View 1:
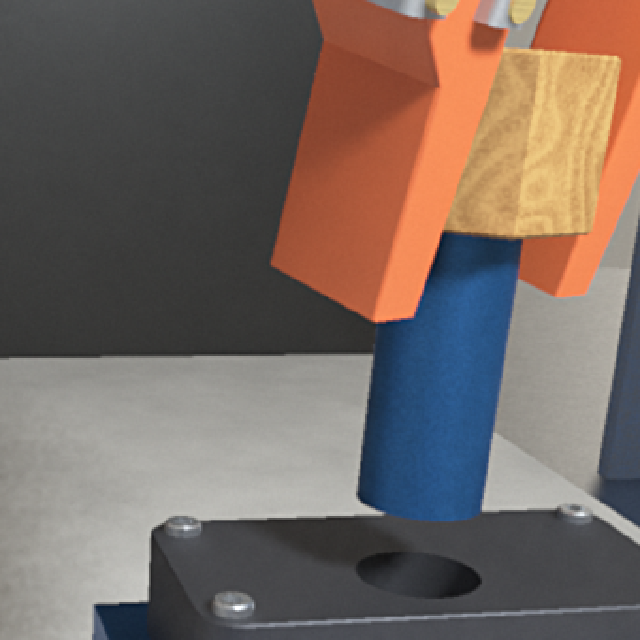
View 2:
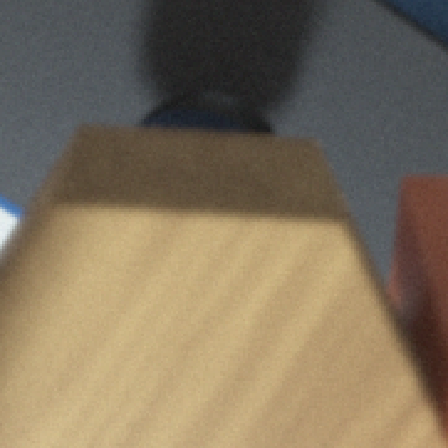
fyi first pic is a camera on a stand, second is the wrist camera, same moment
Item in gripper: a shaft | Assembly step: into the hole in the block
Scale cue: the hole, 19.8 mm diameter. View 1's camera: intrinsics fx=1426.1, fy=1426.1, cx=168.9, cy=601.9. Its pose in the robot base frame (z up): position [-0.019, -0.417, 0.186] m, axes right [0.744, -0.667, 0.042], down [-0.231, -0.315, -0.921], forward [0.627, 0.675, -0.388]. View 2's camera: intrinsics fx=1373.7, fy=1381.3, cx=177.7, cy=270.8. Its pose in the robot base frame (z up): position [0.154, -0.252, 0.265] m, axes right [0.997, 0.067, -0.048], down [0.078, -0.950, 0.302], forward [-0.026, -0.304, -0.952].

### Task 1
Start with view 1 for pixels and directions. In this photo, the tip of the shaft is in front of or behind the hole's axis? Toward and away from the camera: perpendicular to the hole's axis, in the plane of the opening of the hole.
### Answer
In front

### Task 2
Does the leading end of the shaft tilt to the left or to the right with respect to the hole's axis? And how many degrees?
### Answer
1° left

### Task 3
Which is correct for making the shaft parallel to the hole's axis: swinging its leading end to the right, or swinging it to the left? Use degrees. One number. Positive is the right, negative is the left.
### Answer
1

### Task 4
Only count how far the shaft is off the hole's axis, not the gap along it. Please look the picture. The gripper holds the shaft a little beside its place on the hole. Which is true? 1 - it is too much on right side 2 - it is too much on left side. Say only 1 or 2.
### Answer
2

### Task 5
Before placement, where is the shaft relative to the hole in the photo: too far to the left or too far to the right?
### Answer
It's too far to the left.

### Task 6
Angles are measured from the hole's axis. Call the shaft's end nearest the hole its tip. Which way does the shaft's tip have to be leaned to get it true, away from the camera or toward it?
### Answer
Away

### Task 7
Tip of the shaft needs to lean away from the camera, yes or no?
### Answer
Yes
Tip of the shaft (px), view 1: (418, 501)
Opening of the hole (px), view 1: (417, 574)
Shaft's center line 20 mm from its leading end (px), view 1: (436, 372)
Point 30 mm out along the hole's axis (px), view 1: (439, 386)
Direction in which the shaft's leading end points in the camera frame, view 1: [-0.07, 0.93, 0.37]
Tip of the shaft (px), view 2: (188, 194)
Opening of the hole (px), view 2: (204, 173)
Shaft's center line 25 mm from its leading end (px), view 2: (186, 261)
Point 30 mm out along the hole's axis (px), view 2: (194, 245)
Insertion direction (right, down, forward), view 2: [0.05, -0.30, 0.95]
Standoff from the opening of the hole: 12 mm
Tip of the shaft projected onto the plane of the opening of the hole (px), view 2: (192, 169)
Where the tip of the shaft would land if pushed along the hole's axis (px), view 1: (409, 575)

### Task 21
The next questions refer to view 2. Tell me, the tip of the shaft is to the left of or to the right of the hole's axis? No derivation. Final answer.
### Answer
Left

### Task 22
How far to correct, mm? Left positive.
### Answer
-1 mm
